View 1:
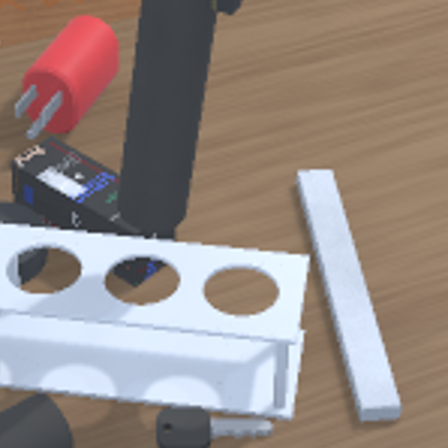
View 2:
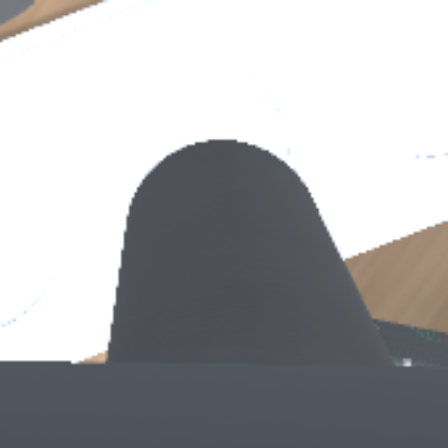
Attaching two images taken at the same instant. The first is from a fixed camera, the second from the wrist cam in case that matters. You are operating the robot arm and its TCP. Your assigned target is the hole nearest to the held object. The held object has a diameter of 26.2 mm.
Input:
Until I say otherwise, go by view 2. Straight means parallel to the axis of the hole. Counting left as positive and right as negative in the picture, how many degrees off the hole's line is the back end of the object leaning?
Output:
6°
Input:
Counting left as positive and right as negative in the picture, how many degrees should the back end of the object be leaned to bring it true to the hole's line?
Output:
-6°
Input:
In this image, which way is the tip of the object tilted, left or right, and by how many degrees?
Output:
Right, 6 degrees
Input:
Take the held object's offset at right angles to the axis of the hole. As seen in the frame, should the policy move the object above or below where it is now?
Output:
Above
